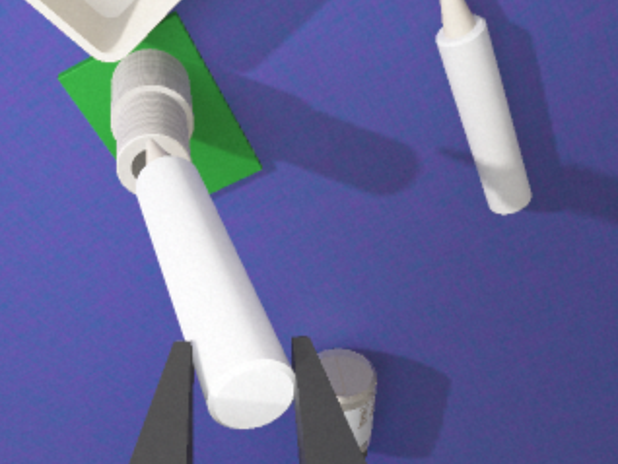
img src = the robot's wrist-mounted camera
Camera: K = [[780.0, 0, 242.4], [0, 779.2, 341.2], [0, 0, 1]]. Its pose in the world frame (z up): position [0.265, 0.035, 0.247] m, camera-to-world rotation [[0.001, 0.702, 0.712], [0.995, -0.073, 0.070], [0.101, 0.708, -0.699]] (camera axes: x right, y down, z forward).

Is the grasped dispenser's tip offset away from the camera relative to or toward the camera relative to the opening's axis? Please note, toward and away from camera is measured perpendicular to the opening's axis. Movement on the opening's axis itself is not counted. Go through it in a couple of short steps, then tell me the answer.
Tip at [150, 142], opening at [154, 168]
Gap along the axis ≈ 9.4 mm
Pushed straight in, it lands at [150, 123]
Its miss has a component of 44.4 px toward the camera
Scale that way ≈ 3.15 px/mm
Offset = 44.4 / 3.15 = 14.1 mm
Final answer: toward
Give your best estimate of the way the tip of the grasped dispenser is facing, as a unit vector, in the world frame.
[0.09, -0.16, -0.98]
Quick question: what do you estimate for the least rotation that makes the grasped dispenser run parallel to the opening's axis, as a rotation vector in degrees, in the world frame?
[9, 5, 0]
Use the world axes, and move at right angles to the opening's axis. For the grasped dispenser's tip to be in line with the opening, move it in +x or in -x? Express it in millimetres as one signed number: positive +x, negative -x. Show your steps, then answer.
Move right ≈ 0.6 mm, along [0.05, 1.00, 0.00]
Move away from the camera ≈ 14.1 mm, along [1.00, -0.05, 0.00]
x: 0.6 × 0.05 + 14.1 × 1.0 = 14.1 mm
Final answer: 14.1
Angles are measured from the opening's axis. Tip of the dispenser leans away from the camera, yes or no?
Yes
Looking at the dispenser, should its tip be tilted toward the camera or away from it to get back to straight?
toward
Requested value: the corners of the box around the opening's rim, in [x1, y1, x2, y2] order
[131, 148, 176, 187]
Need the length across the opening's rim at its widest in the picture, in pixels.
46 px
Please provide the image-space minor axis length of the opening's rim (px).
39 px
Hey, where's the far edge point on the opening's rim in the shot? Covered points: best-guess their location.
[154, 187]
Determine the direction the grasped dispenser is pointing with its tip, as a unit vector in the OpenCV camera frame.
[-0.26, -0.62, 0.74]
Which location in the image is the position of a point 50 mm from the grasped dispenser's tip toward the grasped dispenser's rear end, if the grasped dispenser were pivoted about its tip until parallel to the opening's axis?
[155, 262]
